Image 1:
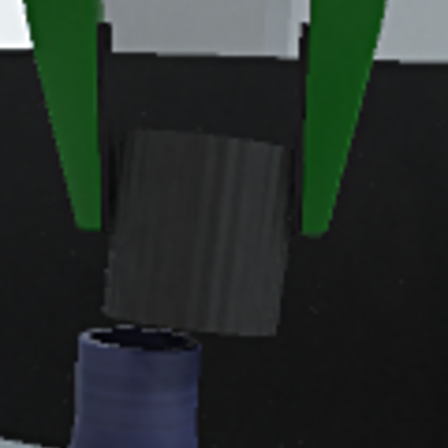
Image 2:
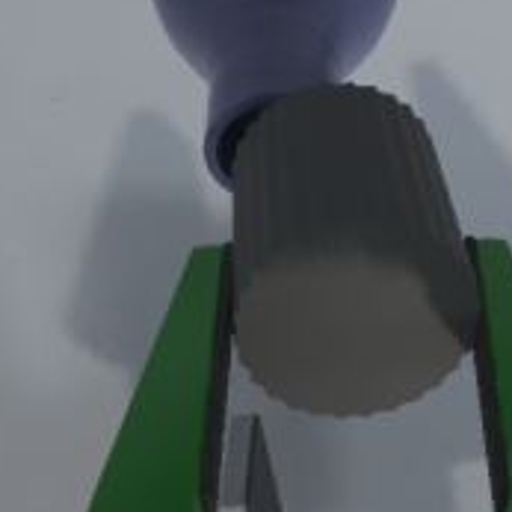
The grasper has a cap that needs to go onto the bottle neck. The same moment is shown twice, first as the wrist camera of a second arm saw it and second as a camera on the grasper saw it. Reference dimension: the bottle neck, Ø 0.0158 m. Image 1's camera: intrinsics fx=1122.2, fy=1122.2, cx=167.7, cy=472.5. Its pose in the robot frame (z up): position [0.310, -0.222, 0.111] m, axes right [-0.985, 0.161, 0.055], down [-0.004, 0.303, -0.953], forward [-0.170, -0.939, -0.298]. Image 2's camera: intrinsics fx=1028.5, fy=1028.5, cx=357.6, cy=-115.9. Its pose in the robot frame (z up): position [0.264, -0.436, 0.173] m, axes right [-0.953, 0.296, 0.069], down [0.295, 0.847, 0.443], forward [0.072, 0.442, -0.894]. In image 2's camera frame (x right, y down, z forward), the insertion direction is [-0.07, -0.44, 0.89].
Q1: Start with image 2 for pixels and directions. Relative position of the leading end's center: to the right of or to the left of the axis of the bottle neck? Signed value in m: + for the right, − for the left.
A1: 0.0064

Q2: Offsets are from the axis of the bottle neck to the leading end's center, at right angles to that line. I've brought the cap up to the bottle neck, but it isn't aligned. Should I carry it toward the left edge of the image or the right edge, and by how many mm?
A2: The left edge, 6.4 mm

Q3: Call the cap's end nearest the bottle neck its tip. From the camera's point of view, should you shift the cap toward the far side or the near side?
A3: The near side

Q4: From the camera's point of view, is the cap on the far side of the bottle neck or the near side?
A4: The far side

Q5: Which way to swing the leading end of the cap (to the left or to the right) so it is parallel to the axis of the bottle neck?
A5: right

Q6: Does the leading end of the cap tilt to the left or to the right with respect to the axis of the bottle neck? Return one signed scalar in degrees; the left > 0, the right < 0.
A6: 2.8

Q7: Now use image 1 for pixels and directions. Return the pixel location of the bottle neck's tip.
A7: x=139, y=338

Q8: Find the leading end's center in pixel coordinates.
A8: x=189, y=323

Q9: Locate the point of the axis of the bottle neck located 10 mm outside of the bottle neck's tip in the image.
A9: x=143, y=260

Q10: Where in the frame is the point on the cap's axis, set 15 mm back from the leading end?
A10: x=203, y=202

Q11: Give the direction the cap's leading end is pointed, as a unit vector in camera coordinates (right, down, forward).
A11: [-0.12, 0.97, 0.21]

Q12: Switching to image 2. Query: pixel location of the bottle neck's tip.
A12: x=275, y=151

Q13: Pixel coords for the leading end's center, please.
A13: x=334, y=170

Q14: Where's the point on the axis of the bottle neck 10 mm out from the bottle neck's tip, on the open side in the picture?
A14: x=275, y=218

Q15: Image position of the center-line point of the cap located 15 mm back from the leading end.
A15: x=350, y=266

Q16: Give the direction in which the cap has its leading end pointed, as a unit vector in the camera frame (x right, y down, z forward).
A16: [-0.12, -0.35, 0.93]

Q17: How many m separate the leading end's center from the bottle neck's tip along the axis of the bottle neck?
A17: 0.0026 m

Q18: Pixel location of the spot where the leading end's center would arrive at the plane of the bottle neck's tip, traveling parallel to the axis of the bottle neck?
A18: x=333, y=154

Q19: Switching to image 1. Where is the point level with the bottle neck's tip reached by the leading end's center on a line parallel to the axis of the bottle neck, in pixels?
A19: x=188, y=343

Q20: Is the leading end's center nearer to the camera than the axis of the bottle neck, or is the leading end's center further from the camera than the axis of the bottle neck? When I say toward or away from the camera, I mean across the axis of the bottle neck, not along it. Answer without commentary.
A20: nearer
